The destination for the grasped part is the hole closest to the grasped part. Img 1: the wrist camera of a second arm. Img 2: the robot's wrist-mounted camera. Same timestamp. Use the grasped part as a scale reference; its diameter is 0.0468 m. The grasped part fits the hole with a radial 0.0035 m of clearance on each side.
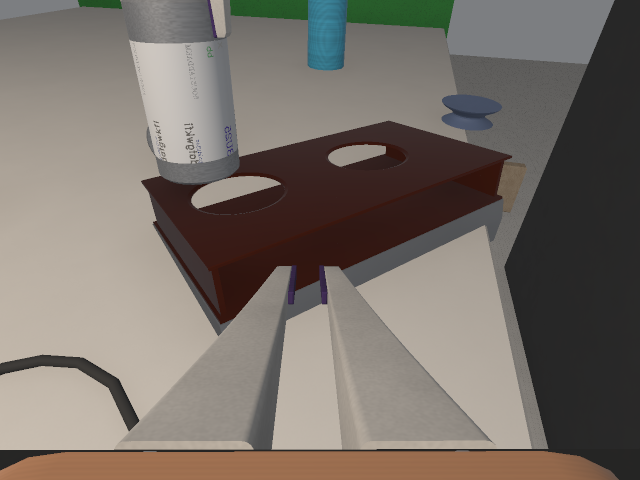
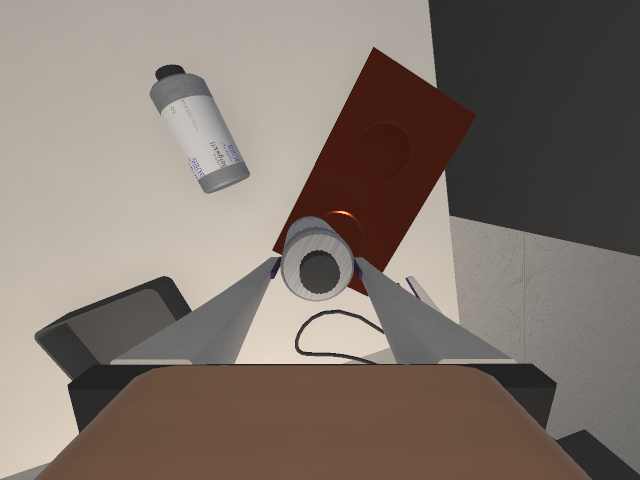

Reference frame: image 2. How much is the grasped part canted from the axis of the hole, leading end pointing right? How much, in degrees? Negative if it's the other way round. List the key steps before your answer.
Leading end at [309, 239]
50 mm back along its center line: [313, 252]
If it were straight, that would be at [310, 252]
The difference has a component of 3.4 px right
At about 1.28 px/mm, that's 3.4 / 1.28 = 2.7 mm
Its tail end leans asin(2.7 / 50) = 3° that way, so its leading end points left
Final answer: -3
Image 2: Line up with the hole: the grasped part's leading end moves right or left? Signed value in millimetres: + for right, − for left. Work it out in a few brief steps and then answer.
Leading end at [309, 239], hole at [336, 238]
Gap along the axis ≈ 8.6 mm
Pushed straight in, it lands at [309, 237]
Its miss has a component of 27.0 px left
Scale that way ≈ 0.96 px/mm
Offset = 27.0 / 0.96 = 28.1 mm
Final answer: 28.1
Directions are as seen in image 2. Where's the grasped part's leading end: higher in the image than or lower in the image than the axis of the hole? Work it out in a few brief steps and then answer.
Leading end at [309, 239], hole at [336, 238]
Gap along the axis ≈ 8.6 mm
Pushed straight in, it lands at [309, 237]
Its miss has a component of 1.3 px up in the image
Scale that way ≈ 0.94 px/mm
Offset = 1.3 / 0.94 = 1.4 mm
Final answer: higher
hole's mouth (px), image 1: [238, 191]
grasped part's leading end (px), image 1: [200, 169]
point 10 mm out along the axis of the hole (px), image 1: [235, 175]
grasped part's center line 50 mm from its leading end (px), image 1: [186, 81]
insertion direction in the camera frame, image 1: [0.04, 0.85, 0.52]
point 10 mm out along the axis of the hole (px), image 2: [338, 240]
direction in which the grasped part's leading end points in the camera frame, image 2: [-0.10, -0.21, 0.97]
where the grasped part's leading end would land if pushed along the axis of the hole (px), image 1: [203, 182]
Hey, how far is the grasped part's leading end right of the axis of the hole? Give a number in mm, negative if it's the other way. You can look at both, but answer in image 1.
-19.2
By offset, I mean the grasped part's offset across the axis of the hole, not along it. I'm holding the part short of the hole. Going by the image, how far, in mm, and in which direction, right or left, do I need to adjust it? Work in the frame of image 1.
19.2 mm, right
